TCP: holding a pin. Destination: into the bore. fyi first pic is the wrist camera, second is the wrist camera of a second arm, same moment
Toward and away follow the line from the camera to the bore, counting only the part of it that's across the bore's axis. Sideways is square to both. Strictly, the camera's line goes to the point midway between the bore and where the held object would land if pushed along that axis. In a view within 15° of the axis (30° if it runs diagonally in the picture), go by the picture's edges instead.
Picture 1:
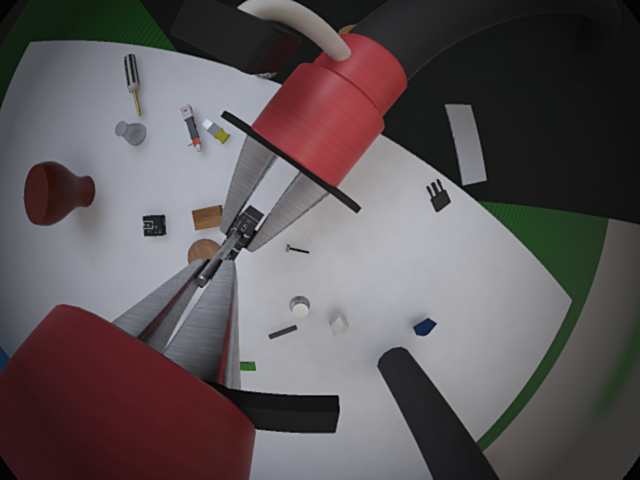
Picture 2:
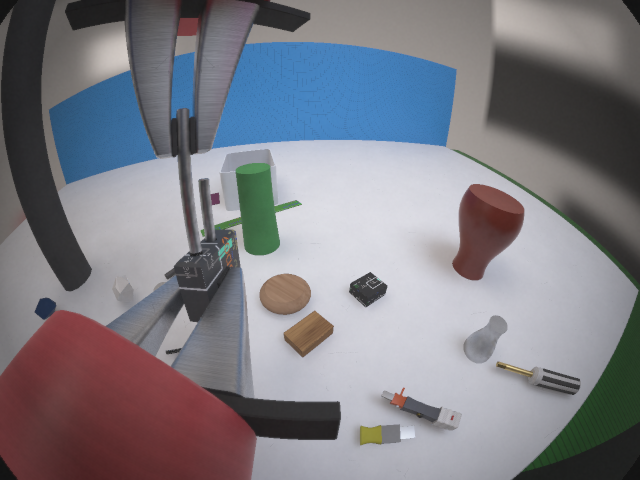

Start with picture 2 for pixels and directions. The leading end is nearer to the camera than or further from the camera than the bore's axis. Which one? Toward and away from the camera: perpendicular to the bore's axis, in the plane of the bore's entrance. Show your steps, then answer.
Picture 2: leading end at (196, 252), bore at (196, 253)
Picture 1: leading end at (238, 233), bore at (239, 234)
Let g be the gap along the axis, d the offset away from picture 2's camera, and s the offset to the right in picture 2
s ≈ 0.2 mm
In picture 2 it looks 0.7 mm out along the axis: 0.93 g + 0.36 d = 0.7
In picture 1 it looks -1.2 mm across the axis (right is positive): 0.59 d - 0.8 s = -1.2
Solving: g = 1.4 mm, d = -1.8 mm
So: nearer
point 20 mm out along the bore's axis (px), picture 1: (231, 245)
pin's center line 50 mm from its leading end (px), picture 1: (213, 266)
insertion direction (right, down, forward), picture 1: [0.00, -0.40, 0.92]
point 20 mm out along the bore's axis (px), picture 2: (189, 213)
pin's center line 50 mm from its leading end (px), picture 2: (183, 145)
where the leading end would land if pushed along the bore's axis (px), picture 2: (196, 254)
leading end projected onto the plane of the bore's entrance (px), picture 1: (239, 232)
